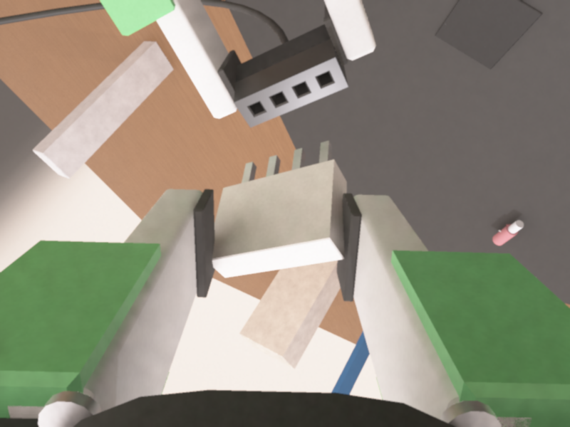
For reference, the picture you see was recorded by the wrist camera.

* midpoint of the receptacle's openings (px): (290, 94)
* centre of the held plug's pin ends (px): (287, 155)
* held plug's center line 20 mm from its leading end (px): (279, 210)
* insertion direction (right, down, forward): [-0.02, -0.75, 0.66]
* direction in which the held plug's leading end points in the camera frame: [0.11, -0.80, 0.59]
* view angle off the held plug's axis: 46 deg
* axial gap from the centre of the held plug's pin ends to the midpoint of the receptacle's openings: 25.5 mm
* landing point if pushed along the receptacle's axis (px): (285, 103)
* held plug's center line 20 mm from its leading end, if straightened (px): (289, 207)
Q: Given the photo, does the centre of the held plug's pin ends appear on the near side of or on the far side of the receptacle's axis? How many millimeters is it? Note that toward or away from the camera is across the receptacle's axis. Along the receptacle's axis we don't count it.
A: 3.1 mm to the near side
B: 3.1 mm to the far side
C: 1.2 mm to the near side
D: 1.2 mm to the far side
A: B
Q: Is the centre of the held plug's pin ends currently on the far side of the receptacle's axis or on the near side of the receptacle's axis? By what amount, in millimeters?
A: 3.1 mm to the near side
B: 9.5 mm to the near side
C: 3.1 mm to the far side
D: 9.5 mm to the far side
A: C
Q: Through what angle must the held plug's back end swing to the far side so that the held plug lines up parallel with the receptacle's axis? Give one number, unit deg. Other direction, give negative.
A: -5
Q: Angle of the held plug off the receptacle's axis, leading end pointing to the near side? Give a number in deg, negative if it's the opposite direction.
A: 5
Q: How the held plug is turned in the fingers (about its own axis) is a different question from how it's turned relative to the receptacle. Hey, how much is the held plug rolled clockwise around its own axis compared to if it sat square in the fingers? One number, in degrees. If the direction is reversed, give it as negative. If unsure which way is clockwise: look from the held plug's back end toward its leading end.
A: -28
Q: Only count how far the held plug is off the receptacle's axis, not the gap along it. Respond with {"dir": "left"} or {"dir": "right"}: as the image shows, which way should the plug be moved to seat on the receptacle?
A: {"dir": "right"}
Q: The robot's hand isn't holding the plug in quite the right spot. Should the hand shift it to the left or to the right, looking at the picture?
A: It should shift it to the right.
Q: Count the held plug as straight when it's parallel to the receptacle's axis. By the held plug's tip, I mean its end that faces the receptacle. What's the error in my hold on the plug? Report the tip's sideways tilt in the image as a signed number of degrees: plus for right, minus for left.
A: 7°
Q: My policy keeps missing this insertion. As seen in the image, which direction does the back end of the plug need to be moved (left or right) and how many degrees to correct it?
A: Right, 7 degrees
